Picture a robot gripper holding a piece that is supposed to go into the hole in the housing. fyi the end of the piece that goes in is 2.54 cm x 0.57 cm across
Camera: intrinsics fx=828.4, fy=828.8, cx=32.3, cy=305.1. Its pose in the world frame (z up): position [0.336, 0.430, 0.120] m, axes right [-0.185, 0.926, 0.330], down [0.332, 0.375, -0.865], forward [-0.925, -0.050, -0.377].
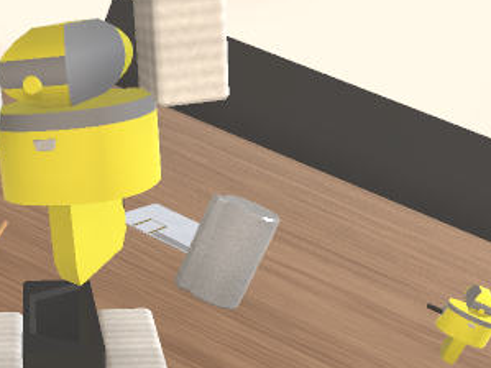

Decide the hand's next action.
Swing the piece's tail end 5 deg to the right, pivoting on its leading end. Turn it 25 deg anticlockwise, as seen from its tail end. Shift the piece 5.5 mm to the left and 2.6 mm nearer to the camera. Then slide it straight in.
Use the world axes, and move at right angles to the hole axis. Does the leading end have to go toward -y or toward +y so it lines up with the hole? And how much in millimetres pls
-y, 4.7 mm
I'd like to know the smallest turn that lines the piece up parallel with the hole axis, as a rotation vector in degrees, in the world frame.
[-5, -1, 0]
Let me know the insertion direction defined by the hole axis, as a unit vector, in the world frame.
[0.00, 0.36, -0.93]
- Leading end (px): (89, 265)
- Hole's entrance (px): (59, 311)
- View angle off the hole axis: 70 deg
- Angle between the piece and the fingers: 0 deg
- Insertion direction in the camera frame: [0.03, 0.94, 0.33]
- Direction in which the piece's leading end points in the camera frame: [0.12, 0.93, 0.34]
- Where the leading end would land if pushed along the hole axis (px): (90, 306)
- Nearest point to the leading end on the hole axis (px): (59, 270)
